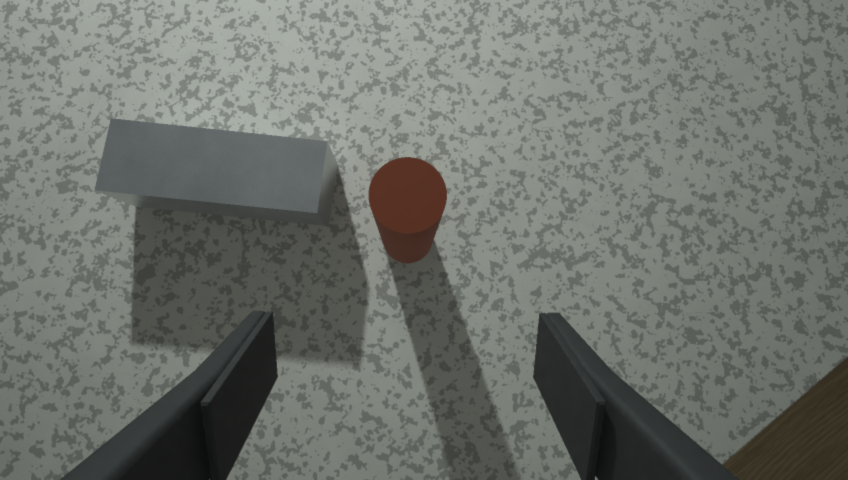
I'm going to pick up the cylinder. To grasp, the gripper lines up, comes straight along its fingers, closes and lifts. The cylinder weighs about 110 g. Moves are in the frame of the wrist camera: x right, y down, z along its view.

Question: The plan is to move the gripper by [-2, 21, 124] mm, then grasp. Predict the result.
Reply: The fingers miss it, and close on air.
